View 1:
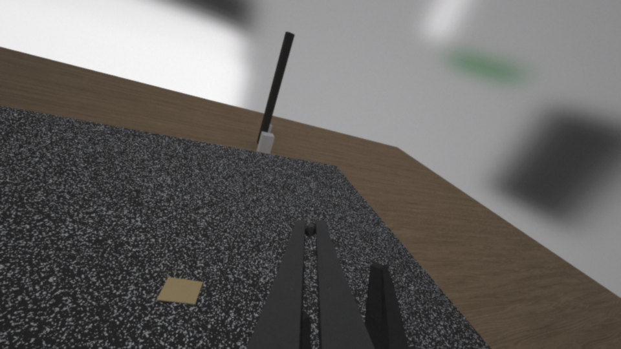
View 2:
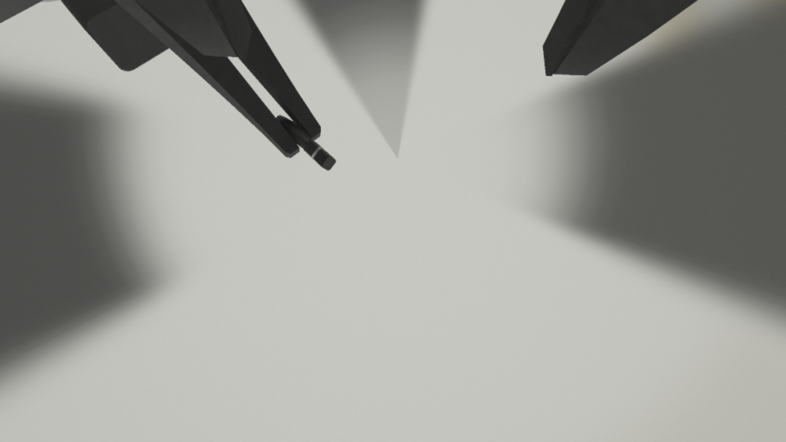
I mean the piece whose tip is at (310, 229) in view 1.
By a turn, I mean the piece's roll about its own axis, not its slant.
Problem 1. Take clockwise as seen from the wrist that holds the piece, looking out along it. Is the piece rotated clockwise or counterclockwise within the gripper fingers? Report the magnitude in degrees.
23.3° clockwise
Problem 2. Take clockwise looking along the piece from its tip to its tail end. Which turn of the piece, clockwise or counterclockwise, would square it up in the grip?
clockwise
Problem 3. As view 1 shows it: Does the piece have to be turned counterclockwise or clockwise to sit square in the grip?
counterclockwise
